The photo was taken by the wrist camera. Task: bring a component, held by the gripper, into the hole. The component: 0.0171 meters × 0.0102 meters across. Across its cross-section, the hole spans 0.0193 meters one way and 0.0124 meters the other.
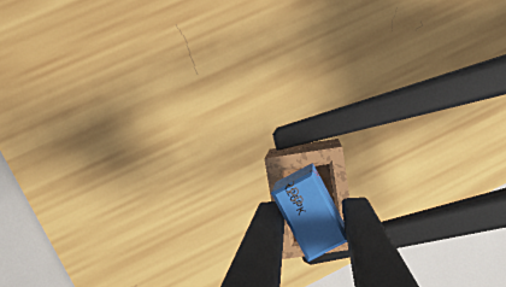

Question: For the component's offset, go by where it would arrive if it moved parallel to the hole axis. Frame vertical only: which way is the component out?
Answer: Toward the top
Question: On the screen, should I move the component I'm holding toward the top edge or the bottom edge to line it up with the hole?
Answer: bottom
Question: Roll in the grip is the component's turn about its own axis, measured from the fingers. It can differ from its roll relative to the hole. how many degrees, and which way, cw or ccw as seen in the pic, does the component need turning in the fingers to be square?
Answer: 25° cw
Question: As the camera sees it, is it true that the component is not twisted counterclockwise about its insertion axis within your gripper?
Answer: No
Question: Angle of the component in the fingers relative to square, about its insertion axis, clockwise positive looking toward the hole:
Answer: -25°
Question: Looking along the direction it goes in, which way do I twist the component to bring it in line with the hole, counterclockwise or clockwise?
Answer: Twist it 19° clockwise.
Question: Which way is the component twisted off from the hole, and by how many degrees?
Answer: Counterclockwise, 19°
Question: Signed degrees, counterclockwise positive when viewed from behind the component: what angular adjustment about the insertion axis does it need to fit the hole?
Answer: -19
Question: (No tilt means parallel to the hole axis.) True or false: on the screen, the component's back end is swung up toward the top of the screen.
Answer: True
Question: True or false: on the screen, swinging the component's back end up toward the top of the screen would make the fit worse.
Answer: True
